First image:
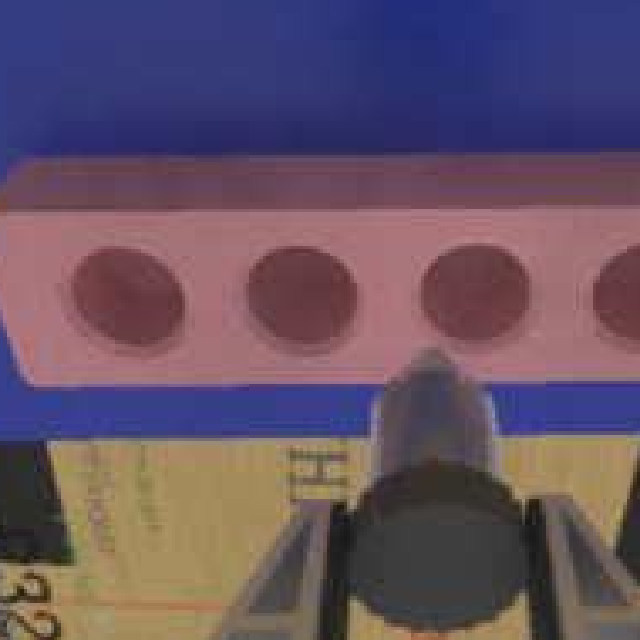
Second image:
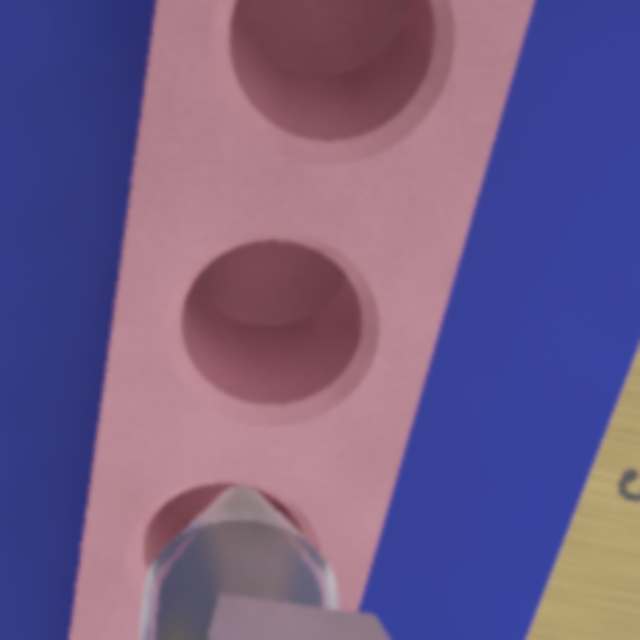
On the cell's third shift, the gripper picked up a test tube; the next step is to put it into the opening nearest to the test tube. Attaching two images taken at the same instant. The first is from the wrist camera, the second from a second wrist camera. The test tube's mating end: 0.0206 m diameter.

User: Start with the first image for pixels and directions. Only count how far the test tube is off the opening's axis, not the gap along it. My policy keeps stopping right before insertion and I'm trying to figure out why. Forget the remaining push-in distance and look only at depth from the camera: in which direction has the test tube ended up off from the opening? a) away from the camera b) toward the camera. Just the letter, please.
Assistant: b
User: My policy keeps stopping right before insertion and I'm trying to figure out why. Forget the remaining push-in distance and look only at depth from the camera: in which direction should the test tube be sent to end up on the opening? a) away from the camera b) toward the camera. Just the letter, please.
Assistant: a
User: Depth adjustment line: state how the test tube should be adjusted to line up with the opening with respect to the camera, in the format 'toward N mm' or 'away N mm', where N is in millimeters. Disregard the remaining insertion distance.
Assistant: away 2.7 mm
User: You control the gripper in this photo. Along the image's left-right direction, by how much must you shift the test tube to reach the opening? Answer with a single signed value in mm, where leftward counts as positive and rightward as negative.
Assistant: -9.2 mm
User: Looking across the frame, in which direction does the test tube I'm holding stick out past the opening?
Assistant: To the left.
